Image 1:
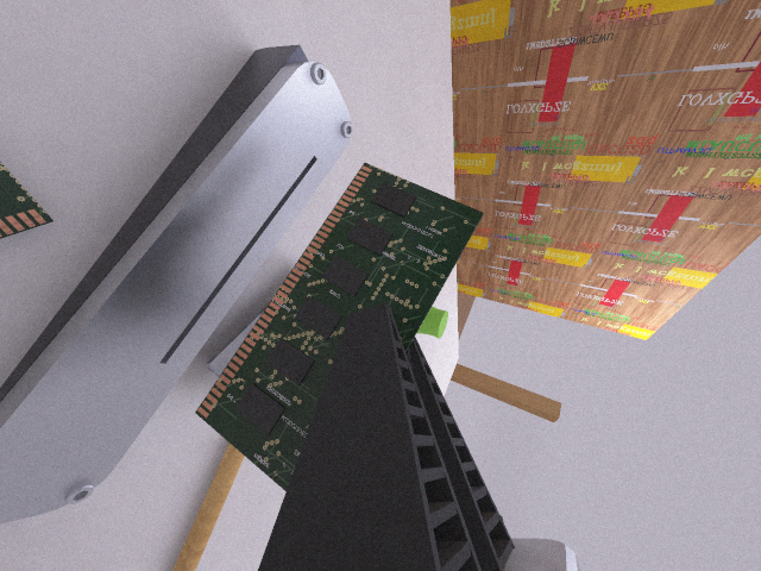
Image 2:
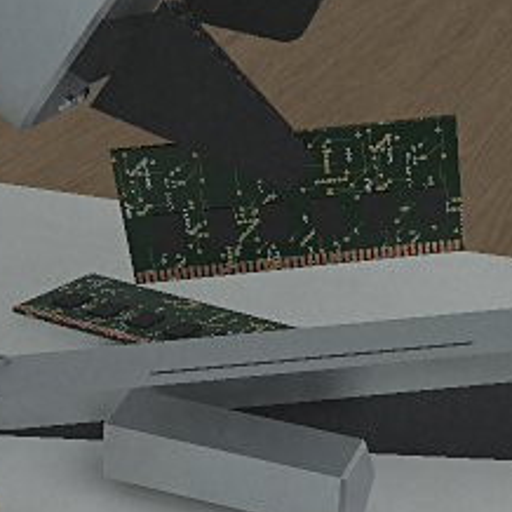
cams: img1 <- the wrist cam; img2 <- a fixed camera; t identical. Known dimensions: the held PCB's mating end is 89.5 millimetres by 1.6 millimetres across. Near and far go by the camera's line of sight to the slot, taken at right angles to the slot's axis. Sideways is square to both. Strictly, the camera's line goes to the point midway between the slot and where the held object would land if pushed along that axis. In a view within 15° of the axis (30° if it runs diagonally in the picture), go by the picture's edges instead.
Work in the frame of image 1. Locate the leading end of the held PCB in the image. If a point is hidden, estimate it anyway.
[288, 277]

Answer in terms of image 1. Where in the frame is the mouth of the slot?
[245, 251]

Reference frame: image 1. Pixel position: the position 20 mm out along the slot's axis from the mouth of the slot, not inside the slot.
[279, 271]

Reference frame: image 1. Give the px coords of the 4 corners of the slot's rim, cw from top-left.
[311, 158], [314, 162], [169, 358], [163, 357]

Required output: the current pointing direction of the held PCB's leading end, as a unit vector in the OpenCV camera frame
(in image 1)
[-0.85, -0.47, 0.25]

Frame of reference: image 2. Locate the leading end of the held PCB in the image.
[300, 266]

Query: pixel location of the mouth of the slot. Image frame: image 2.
[311, 358]

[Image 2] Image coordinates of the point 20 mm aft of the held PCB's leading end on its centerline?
[292, 204]

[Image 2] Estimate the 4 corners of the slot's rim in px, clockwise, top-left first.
[156, 371], [466, 342], [466, 344], [155, 374]

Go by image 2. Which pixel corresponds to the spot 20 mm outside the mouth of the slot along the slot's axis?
[303, 290]

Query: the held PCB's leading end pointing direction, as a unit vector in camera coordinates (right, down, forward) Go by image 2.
[0.06, 0.77, 0.63]

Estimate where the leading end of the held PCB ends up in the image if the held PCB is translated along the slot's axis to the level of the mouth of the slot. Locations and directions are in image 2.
[311, 356]

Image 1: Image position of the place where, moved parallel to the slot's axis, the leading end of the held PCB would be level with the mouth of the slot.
[241, 249]

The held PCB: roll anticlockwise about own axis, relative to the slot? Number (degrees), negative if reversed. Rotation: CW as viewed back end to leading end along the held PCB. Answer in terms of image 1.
1.2

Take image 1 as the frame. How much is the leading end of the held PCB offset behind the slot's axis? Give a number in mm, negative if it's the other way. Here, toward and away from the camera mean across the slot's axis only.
-1.7

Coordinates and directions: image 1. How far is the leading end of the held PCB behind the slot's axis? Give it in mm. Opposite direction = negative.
-1.7

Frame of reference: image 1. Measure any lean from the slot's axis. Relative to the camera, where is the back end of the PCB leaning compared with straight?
Away from the camera

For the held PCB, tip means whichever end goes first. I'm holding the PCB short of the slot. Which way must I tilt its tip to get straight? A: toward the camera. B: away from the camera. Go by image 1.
B

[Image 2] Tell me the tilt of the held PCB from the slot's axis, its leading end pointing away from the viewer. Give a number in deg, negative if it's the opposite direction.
15.0

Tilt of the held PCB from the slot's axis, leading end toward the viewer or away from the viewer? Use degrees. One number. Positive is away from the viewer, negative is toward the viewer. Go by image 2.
15.0
